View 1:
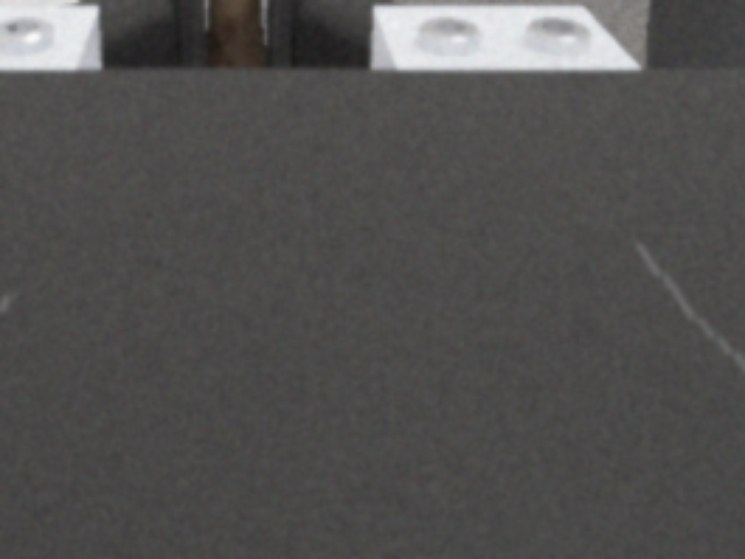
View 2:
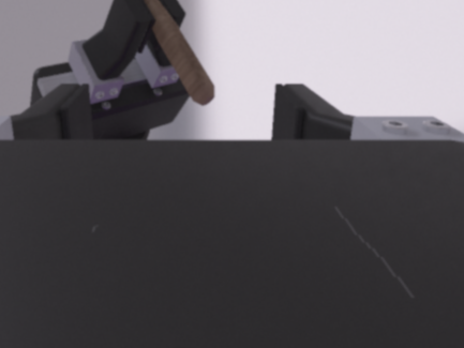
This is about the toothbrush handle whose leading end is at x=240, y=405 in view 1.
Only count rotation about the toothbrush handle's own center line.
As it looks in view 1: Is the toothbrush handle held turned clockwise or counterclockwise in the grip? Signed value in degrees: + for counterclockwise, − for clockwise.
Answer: 12
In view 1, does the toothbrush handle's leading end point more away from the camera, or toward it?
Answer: Away
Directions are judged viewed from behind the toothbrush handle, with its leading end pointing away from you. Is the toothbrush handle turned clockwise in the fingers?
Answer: No
